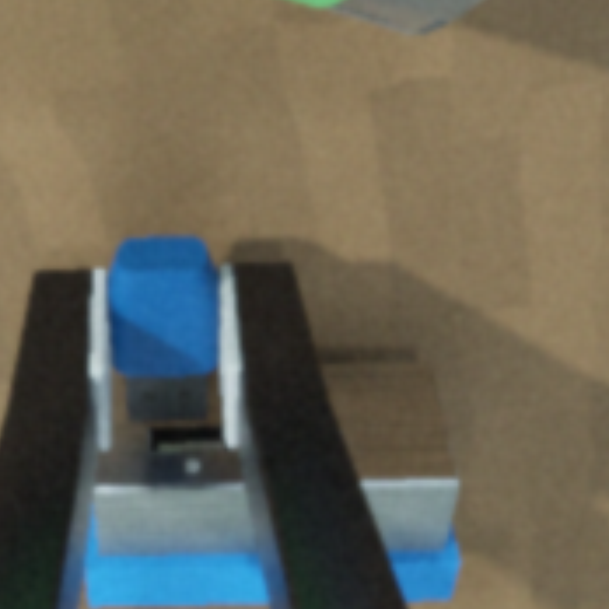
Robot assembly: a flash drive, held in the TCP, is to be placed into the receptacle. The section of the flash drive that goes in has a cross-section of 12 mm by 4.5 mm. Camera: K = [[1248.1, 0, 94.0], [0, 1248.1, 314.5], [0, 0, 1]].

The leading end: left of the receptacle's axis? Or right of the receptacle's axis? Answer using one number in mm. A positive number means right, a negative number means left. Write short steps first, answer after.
Leading end at (167, 411), receptacle at (191, 438)
Gap along the axis ≈ 3.4 mm
Pushed straight in, it lands at (167, 425)
Its miss has a component of 23.7 px left
Scale that way ≈ 6.58 px/mm
Offset = 23.7 / 6.58 = 3.6 mm
Final answer: -3.6

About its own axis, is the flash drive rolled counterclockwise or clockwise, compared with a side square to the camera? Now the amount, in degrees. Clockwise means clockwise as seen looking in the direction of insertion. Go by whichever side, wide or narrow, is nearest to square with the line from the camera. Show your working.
Across its leading end, its midline runs from (127, 412) to (206, 410)
Square to the camera, that would run from (127, 412) to (206, 410)
So it's rolled about 0°
Final answer: 0 degrees

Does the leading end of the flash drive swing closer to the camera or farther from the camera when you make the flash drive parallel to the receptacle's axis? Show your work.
Leading end at (167, 411)
30 mm back along its center line: (162, 257)
If it were straight, that would be at (163, 264)
The difference has a component of 6.8 px farther from the camera
At about 4.96 px/mm, that's 6.8 / 4.96 = 1.4 mm
Its rear end leans asin(1.4 / 30) = 3° that way, so its leading end points closer to the camera
Final answer: Farther

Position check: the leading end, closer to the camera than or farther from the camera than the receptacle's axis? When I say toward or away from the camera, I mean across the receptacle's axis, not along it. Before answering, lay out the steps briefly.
Leading end at (167, 411), receptacle at (191, 438)
Gap along the axis ≈ 3.4 mm
Pushed straight in, it lands at (167, 425)
Its miss has a component of 13.3 px farther from the camera
Scale that way ≈ 5.03 px/mm
Offset = 13.3 / 5.03 = 2.6 mm
Final answer: Farther
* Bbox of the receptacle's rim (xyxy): [150, 425, 233, 452]
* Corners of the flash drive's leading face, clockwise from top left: (127, 401), (206, 399), (207, 420), (127, 423)
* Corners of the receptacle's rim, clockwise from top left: (150, 427), (231, 425), (233, 450), (150, 452)
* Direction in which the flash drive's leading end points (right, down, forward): [0.06, 0.74, 0.66]
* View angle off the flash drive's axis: 44 degrees
